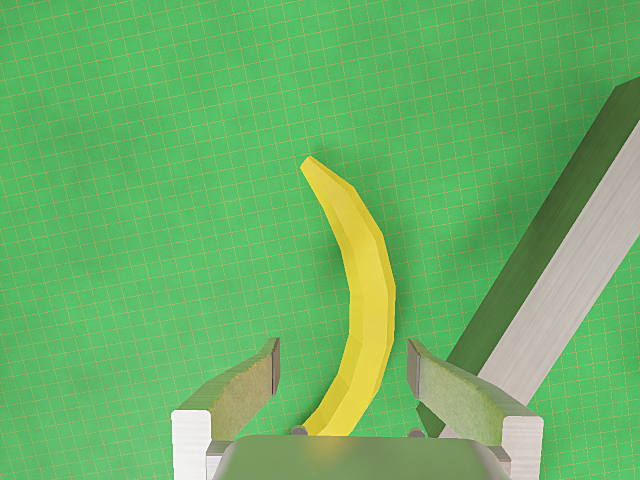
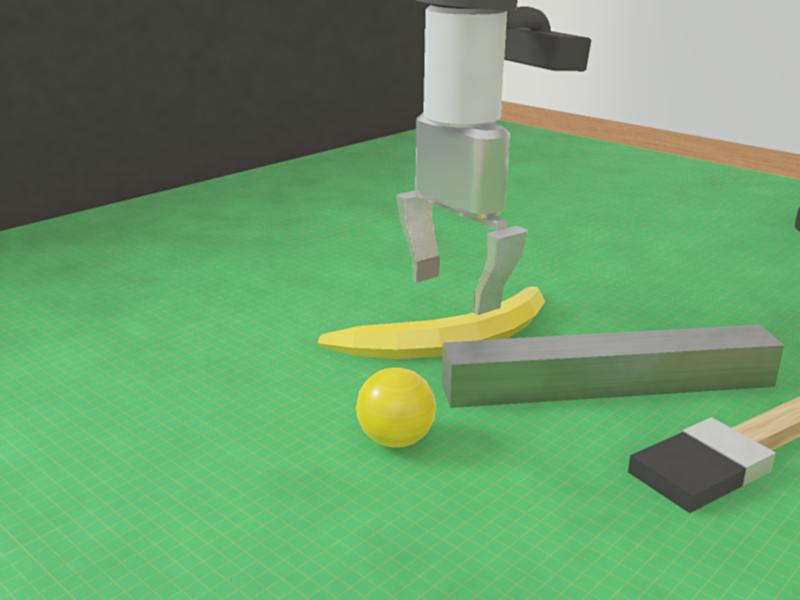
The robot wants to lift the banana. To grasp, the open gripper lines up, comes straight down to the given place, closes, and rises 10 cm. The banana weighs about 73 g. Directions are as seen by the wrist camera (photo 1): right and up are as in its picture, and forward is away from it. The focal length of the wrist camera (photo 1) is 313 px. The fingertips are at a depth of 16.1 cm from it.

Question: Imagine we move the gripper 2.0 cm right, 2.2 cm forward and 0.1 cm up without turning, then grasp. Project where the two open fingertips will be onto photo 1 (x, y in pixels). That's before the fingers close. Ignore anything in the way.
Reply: [318, 341] and [430, 343]

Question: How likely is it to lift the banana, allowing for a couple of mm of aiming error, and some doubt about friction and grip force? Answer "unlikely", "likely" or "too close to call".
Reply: too close to call

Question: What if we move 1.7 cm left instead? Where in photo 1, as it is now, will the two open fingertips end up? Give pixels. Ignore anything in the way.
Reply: [247, 357] and [374, 359]

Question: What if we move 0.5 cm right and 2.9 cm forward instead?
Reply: [295, 339] and [402, 341]

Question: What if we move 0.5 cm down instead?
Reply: [280, 367] and [406, 369]
